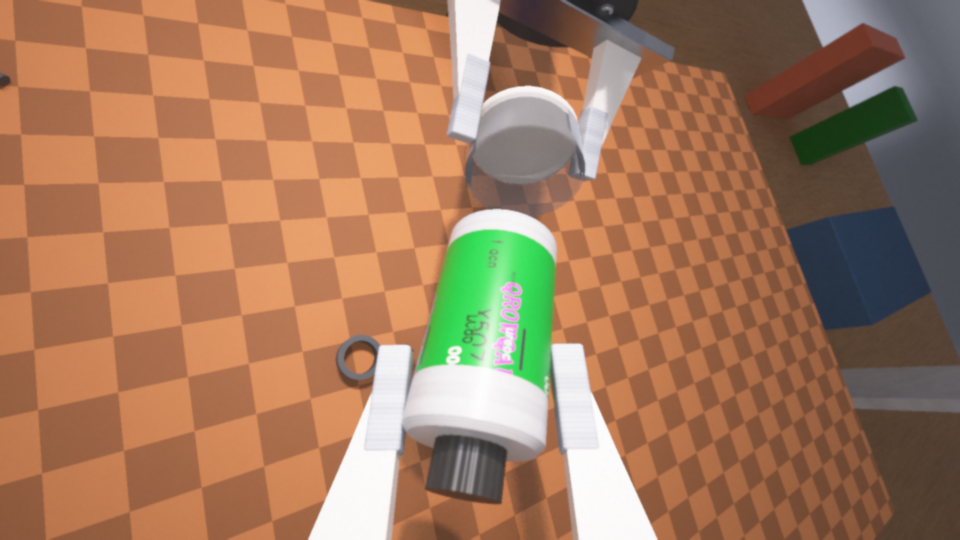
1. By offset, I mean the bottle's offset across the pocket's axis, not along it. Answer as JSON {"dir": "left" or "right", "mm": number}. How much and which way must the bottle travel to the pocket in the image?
{"dir": "right", "mm": 8.2}
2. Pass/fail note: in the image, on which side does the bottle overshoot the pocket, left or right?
Left
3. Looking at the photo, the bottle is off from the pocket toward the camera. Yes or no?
No
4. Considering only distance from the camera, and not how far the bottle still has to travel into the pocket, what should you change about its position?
Move it closer to the camera
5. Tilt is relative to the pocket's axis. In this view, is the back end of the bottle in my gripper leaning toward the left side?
Yes
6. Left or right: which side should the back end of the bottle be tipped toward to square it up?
Right
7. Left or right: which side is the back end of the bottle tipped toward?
Left
